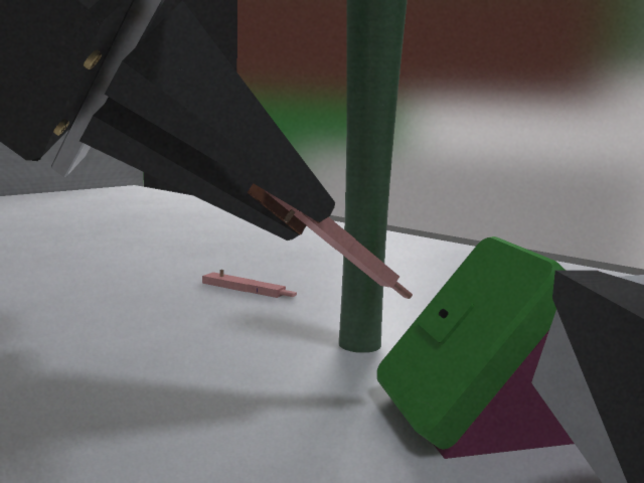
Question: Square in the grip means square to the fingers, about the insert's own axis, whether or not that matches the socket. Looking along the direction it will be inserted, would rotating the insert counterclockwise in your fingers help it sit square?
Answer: Yes
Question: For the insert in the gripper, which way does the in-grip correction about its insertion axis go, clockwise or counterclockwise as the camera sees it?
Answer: counterclockwise
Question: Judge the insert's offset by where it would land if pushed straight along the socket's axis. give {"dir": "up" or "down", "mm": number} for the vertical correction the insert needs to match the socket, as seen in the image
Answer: {"dir": "up", "mm": 3}
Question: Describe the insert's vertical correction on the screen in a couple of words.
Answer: Move it up
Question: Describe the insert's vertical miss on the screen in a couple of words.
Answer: Too far down
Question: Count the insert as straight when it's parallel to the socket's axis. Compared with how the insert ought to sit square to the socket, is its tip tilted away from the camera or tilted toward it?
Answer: Toward it
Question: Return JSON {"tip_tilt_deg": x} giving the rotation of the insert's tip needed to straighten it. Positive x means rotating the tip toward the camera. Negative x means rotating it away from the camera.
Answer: {"tip_tilt_deg": -2}
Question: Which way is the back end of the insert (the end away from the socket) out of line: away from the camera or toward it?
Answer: Away from the camera
